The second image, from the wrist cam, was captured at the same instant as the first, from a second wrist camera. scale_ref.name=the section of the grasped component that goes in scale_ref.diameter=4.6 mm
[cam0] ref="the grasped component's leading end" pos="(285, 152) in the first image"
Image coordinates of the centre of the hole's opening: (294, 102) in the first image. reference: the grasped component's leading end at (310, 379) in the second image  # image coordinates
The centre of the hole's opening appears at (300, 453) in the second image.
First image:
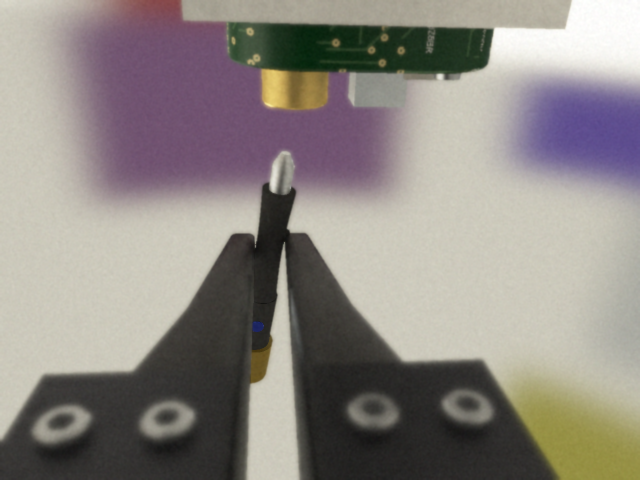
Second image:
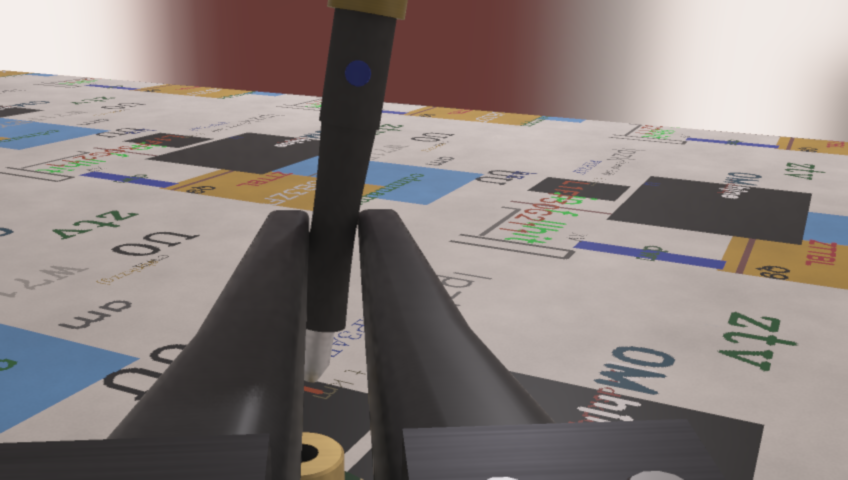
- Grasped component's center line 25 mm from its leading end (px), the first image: (267, 254)
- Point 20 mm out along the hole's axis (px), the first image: (294, 198)
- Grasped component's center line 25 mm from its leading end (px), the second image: (336, 206)
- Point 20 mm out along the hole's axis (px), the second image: (296, 322)
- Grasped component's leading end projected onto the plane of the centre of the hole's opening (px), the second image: (312, 446)
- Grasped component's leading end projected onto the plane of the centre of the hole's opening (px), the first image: (286, 99)

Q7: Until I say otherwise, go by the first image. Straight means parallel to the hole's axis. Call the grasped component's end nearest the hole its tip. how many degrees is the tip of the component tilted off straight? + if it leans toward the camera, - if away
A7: +4°

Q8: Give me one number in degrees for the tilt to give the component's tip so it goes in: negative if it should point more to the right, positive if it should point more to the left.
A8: +9°

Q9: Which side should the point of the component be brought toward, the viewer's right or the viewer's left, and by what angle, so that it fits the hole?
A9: The viewer's left, 9°

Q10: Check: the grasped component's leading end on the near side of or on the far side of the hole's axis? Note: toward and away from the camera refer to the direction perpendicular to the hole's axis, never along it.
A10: Far side

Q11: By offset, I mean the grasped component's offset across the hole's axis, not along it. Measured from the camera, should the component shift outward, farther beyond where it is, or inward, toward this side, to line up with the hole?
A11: Inward

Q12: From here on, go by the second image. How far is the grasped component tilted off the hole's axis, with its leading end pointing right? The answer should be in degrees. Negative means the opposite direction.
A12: -9

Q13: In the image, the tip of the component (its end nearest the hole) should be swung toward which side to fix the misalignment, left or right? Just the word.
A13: right

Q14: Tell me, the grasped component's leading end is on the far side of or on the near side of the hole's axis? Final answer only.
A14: Far side

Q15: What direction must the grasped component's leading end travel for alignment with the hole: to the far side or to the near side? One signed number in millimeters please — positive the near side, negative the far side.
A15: 1.6
